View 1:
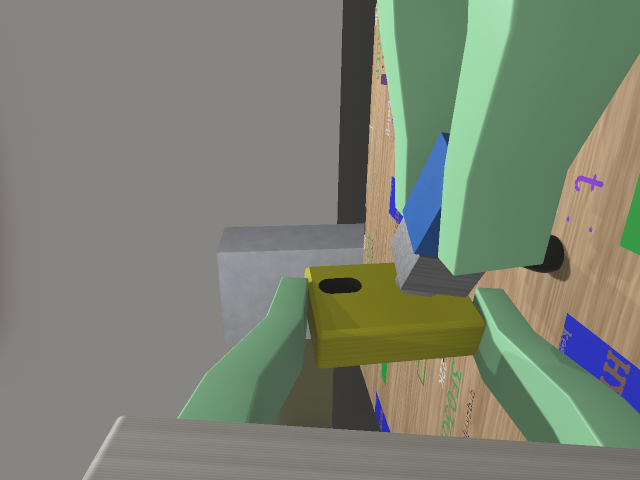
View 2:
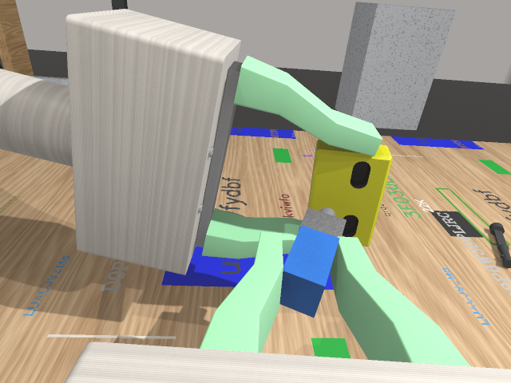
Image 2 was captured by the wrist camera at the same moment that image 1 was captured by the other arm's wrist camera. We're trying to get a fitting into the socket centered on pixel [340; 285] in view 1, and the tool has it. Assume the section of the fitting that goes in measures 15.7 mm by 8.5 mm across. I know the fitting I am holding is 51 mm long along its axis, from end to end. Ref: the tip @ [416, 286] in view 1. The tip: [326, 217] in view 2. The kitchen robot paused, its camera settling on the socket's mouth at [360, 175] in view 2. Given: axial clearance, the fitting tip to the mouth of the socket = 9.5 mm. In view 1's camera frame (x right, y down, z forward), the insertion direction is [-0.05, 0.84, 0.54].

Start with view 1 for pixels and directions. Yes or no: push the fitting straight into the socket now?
No. Tilt the fitting's rear end 13 degrees left and 9 degrees away from the camera, pivoting on its tip. Turn it 5 degrees counterclockwise, as seen from its rear end. Shift the fitting 26 mm left and 6 mm away from the camera. Then push it straight in.
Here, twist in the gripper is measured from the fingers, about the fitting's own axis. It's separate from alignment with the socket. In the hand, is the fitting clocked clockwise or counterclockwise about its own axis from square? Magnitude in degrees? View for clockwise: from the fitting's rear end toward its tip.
clockwise, 2 degrees
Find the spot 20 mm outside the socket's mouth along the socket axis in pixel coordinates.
[344, 239]
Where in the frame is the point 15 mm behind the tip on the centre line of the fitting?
[434, 256]
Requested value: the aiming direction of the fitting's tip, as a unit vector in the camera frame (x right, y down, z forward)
[-0.23, 0.70, 0.67]
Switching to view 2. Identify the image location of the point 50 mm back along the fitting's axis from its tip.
[299, 292]
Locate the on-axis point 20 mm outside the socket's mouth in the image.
[364, 194]
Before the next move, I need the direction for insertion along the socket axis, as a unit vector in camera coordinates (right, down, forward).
[0.17, -0.50, 0.85]
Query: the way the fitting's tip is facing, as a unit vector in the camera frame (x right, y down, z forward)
[0.38, -0.59, 0.71]
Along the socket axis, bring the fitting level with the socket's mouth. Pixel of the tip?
[326, 208]
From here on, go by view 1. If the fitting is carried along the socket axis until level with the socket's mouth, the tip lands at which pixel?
[411, 307]
